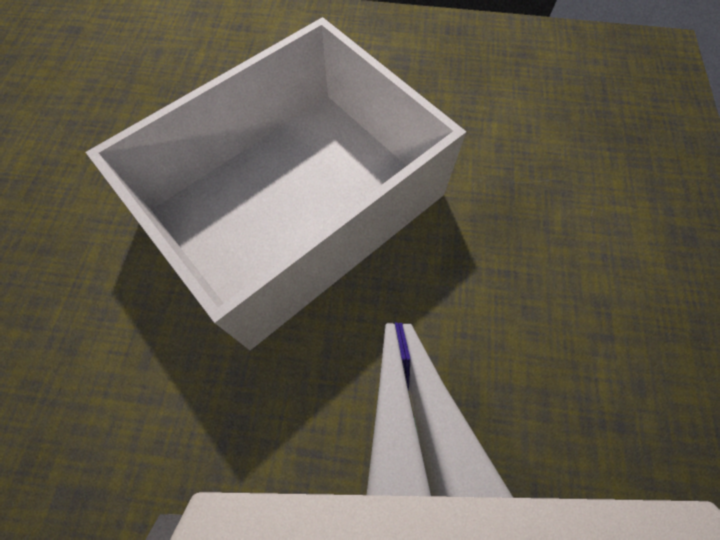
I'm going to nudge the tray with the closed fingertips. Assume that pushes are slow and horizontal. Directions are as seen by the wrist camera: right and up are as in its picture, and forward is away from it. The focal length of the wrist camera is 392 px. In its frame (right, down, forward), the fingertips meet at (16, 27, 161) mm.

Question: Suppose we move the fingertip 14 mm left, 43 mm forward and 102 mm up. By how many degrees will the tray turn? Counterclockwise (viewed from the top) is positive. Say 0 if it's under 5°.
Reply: 34
